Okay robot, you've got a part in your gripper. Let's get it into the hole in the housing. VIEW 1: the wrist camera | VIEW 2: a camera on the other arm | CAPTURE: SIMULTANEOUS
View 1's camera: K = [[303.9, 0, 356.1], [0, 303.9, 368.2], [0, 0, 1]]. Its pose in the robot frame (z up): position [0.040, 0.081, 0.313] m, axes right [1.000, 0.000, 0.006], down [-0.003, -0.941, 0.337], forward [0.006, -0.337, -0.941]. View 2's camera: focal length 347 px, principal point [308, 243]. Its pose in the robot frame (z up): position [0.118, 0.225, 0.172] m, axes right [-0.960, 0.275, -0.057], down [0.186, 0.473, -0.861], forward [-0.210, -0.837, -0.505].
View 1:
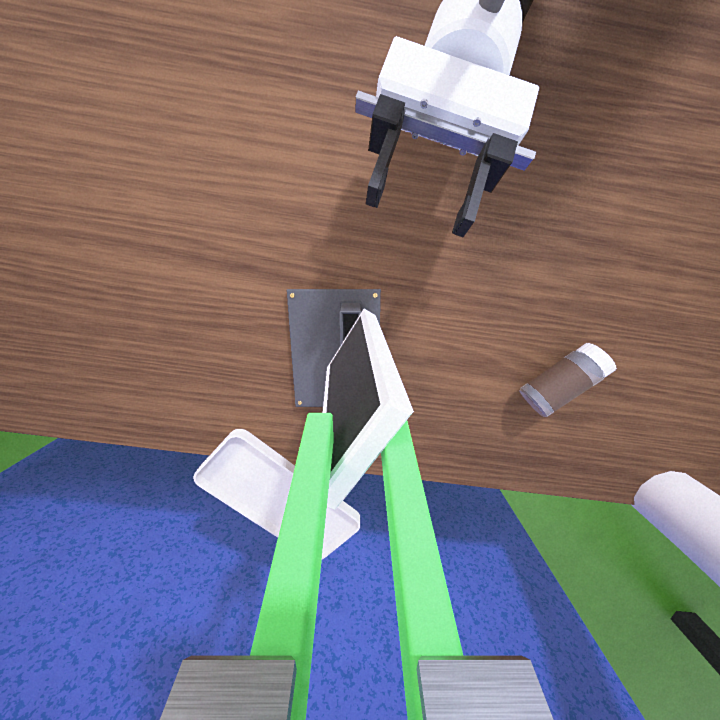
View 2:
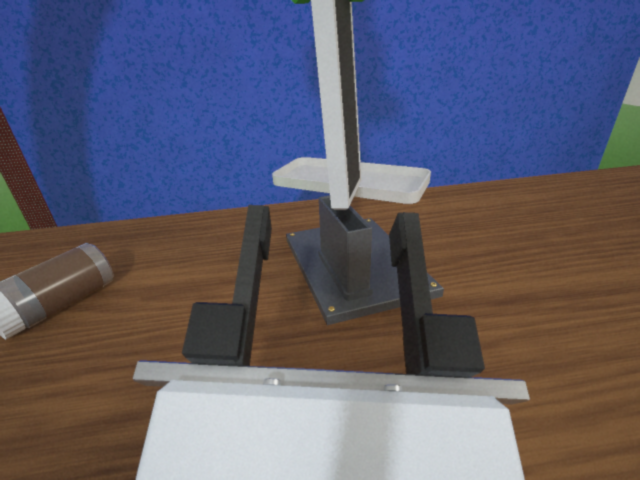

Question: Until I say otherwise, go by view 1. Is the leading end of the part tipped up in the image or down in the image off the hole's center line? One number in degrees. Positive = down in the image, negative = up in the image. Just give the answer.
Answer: -5
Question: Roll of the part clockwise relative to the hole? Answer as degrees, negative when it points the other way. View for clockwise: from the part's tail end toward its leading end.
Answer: 31
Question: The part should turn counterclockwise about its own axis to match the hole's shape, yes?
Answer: Yes
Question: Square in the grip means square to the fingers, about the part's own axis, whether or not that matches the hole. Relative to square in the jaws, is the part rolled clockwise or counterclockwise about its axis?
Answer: Clockwise
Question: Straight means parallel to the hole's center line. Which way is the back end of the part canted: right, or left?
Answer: It's canted right.
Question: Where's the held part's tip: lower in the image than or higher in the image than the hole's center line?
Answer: Higher
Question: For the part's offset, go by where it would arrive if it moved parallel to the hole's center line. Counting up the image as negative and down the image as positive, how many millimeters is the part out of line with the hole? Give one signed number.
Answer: -10 mm
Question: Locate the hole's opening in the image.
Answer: [350, 348]
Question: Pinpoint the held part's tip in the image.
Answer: [350, 341]
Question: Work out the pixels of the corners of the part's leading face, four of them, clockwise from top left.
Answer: [364, 310], [372, 315], [337, 370], [329, 366]
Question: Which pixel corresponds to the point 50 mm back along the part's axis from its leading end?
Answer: [352, 368]
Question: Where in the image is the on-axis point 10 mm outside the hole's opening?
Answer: [350, 352]
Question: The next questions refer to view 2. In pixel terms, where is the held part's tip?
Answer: [348, 194]
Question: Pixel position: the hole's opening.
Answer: [342, 210]
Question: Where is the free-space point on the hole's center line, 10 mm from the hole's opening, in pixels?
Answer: [342, 198]
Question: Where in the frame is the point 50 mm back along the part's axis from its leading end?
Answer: [342, 117]
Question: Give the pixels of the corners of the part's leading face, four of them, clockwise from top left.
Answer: [349, 183], [359, 182], [346, 209], [334, 209]
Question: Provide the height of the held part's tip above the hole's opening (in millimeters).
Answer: 16 mm
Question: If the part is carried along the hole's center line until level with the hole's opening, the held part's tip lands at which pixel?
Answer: [348, 216]
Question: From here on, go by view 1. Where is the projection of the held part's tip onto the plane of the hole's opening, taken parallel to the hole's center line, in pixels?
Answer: [350, 336]
